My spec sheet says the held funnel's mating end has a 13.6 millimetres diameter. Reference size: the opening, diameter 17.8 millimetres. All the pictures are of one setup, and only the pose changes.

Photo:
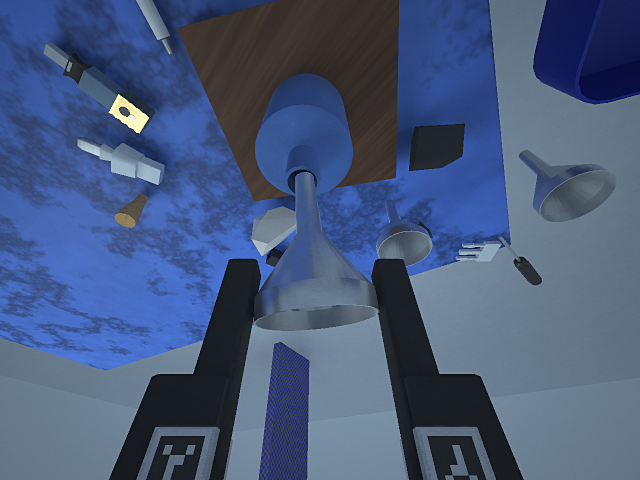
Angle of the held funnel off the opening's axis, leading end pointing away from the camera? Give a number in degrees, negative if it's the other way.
-17.8
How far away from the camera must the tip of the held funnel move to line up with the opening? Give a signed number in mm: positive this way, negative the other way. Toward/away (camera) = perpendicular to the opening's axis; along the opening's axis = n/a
4.2
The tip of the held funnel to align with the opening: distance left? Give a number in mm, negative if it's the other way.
1.0
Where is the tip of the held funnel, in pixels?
(304, 178)

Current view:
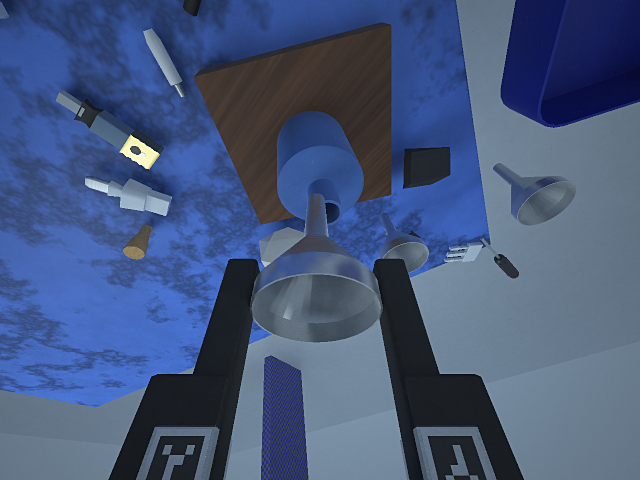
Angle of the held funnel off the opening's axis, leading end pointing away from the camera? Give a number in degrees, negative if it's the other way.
0.0
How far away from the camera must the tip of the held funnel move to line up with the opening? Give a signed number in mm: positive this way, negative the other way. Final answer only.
13.8
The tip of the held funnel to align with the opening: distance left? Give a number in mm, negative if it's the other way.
-5.1
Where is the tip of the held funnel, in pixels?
(316, 200)

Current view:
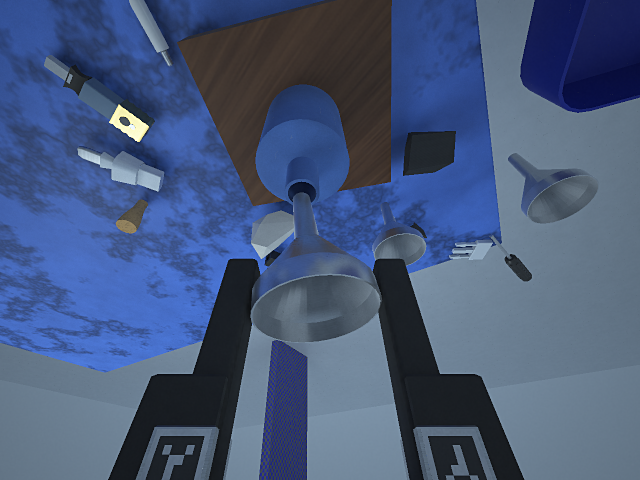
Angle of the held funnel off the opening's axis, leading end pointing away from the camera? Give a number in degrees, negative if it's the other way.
0.4
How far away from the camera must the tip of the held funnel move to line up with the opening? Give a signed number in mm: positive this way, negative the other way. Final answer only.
-3.2
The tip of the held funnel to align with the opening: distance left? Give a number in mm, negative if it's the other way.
-0.4
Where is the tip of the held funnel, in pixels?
(301, 199)

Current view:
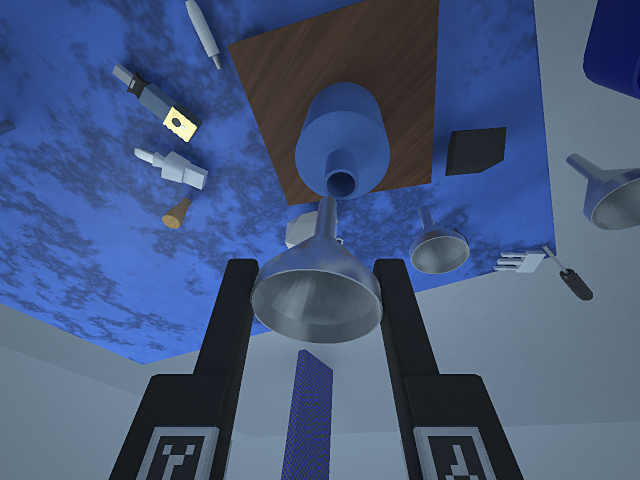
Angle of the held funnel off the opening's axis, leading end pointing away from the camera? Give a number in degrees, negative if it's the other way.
0.7
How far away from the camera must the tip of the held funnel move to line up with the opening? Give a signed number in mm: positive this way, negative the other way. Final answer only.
-11.6
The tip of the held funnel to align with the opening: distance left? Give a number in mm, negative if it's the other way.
-7.1
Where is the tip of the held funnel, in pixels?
(328, 203)

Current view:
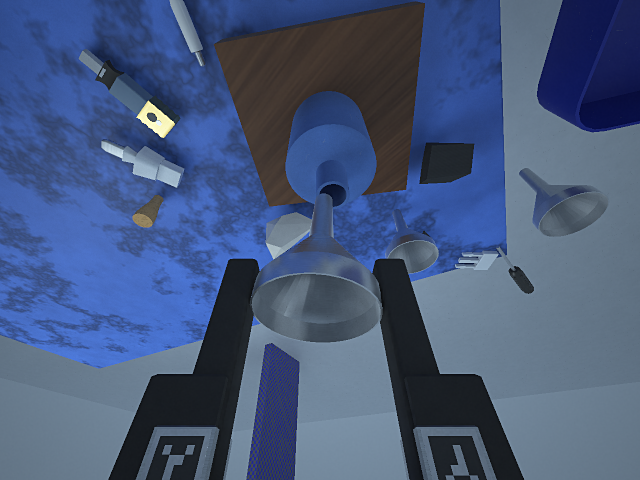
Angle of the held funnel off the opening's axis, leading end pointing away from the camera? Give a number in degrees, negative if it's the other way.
0.4
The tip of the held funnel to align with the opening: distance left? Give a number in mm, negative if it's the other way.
-5.8
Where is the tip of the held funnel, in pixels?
(323, 200)

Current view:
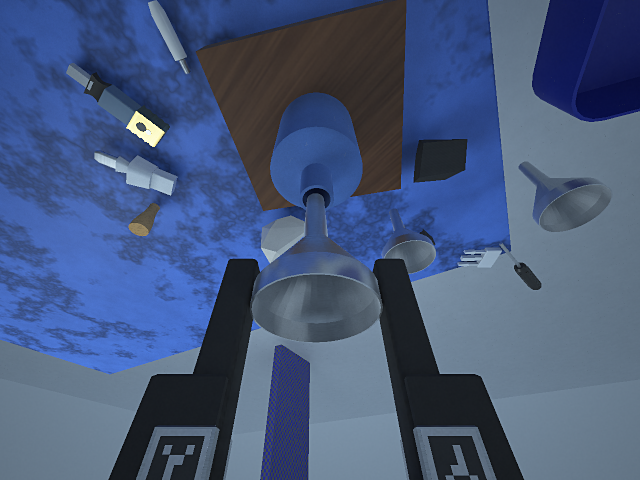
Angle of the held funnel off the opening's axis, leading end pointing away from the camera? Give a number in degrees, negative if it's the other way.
0.0
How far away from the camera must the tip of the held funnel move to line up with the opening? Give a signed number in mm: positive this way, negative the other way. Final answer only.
-0.3
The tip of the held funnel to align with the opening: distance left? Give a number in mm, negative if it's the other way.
-0.7
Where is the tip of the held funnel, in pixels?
(315, 200)

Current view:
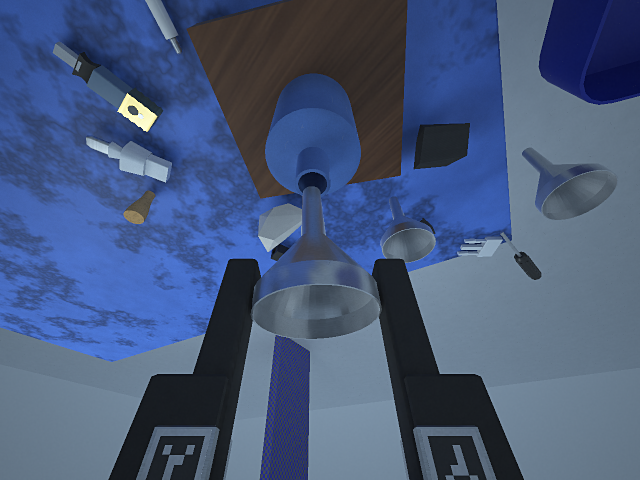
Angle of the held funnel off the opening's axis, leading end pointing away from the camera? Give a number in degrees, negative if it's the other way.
-3.8
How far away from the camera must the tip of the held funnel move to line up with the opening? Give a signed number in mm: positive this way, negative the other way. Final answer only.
-4.4
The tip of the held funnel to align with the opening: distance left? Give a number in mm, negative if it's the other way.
-0.5
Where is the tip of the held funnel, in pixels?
(311, 193)

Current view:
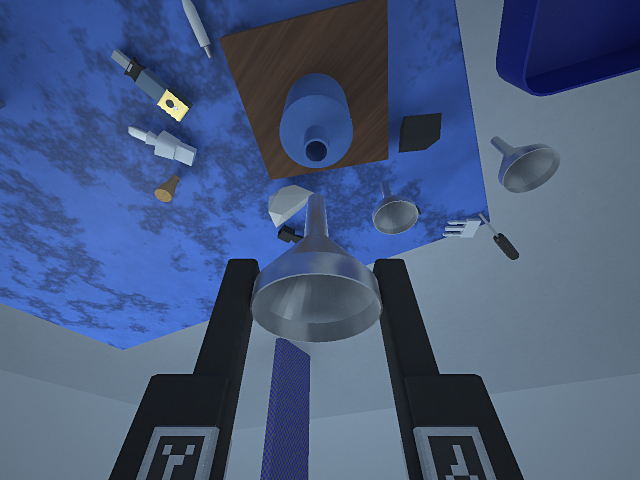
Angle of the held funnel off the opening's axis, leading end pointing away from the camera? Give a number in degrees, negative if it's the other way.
0.0
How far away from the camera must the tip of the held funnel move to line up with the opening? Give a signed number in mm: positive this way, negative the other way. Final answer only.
0.0
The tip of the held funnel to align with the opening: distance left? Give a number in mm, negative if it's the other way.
0.0
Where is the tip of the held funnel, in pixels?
(316, 200)
